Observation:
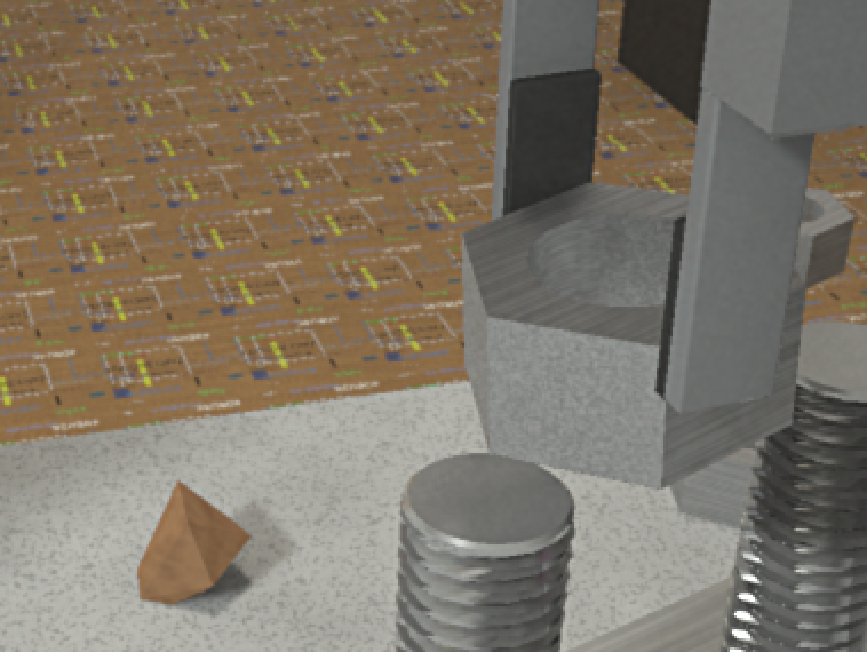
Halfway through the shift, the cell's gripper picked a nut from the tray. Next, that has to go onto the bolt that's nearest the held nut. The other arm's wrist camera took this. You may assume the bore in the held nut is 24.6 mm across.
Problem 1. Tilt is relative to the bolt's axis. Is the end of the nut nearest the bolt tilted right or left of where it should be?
right
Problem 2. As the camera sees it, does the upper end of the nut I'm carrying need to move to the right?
Yes
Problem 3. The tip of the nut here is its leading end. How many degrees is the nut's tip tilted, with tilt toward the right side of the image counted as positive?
4°
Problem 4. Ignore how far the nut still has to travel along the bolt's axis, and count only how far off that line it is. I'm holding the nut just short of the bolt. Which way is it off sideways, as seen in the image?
Right.
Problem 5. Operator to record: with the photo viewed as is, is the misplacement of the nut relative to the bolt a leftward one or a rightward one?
Rightward
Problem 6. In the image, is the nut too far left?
No
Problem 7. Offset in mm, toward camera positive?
-8.2 mm
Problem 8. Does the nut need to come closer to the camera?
Yes.
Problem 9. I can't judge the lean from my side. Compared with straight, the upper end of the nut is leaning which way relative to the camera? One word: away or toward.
toward
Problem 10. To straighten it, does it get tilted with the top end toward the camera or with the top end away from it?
Top away
